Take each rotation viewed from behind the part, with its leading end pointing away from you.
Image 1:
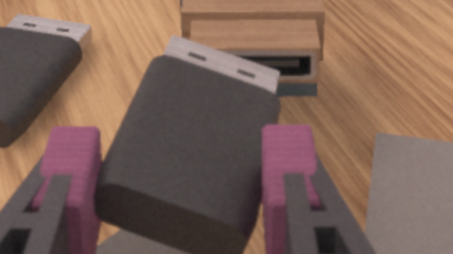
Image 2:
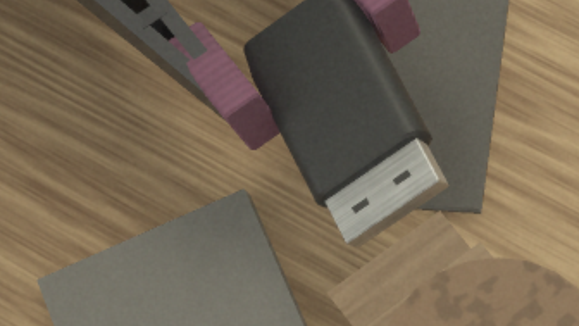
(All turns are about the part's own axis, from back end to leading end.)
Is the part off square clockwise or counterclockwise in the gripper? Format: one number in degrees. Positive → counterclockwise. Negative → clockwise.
-16
